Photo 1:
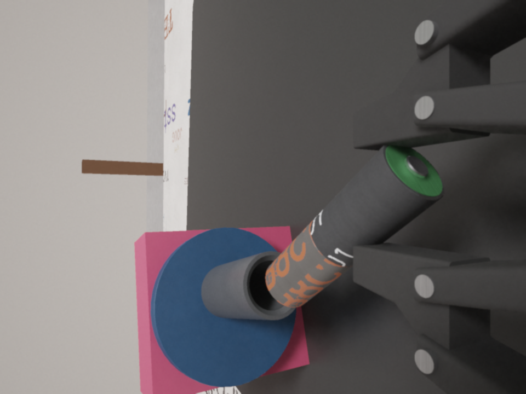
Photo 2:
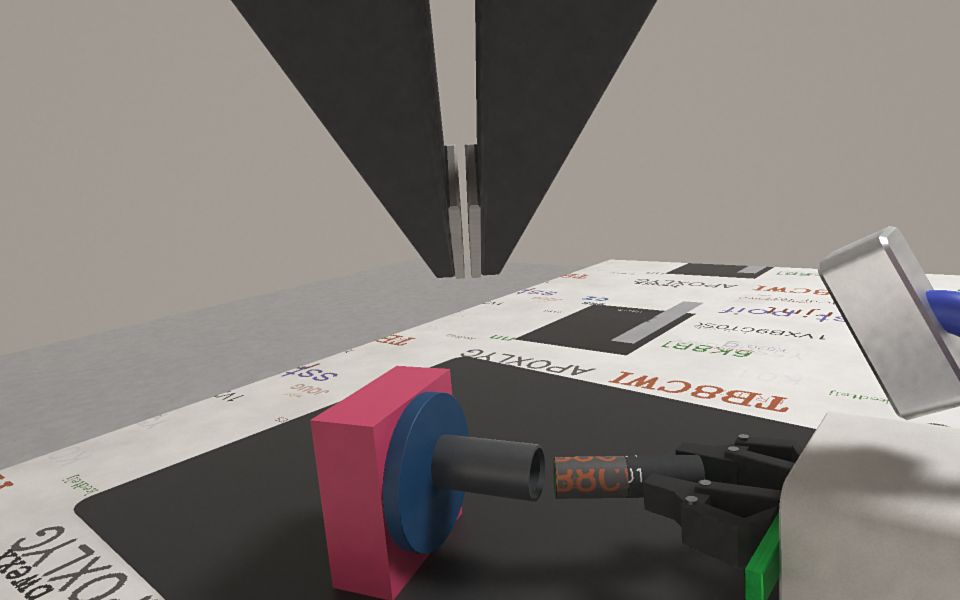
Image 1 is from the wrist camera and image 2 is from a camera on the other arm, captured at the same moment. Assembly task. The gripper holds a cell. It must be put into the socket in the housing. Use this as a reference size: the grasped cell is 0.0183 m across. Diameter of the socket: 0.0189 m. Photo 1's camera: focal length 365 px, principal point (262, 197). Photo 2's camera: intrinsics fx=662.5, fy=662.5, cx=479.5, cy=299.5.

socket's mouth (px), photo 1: (273, 284)
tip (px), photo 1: (287, 283)
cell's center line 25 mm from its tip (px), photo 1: (324, 249)
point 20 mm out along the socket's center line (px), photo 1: (302, 281)
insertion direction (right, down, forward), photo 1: [-0.46, 0.26, 0.85]
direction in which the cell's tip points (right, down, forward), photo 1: [-0.42, 0.59, 0.69]
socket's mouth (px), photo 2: (537, 472)
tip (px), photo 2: (554, 477)
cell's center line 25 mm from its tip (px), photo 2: (610, 476)
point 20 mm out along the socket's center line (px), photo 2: (580, 478)
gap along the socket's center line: 8.1 mm
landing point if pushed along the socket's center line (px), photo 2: (537, 475)
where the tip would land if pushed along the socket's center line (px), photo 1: (276, 284)
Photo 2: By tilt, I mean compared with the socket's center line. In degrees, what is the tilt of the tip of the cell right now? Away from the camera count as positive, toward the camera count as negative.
-19°
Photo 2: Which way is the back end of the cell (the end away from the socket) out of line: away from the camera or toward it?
Away from the camera
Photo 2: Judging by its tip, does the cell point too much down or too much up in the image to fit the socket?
down
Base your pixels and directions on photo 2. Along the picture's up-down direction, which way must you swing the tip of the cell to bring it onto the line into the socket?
Upward
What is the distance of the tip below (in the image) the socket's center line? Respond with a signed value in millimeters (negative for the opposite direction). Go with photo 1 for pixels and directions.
+0.2
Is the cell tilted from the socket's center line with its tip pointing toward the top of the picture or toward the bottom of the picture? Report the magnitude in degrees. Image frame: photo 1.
down, 21°
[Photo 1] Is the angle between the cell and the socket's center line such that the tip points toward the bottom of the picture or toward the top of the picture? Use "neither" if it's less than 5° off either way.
down
